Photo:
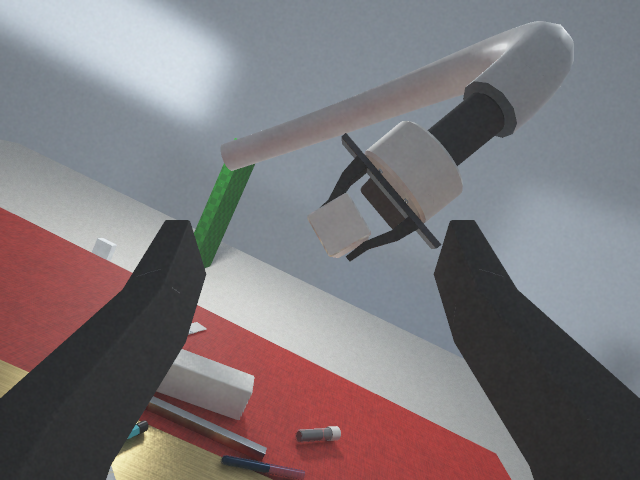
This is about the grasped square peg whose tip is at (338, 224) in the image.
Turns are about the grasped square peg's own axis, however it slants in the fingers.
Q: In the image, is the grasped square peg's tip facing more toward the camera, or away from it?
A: toward
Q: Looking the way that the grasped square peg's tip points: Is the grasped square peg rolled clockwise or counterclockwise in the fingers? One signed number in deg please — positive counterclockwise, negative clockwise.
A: 9
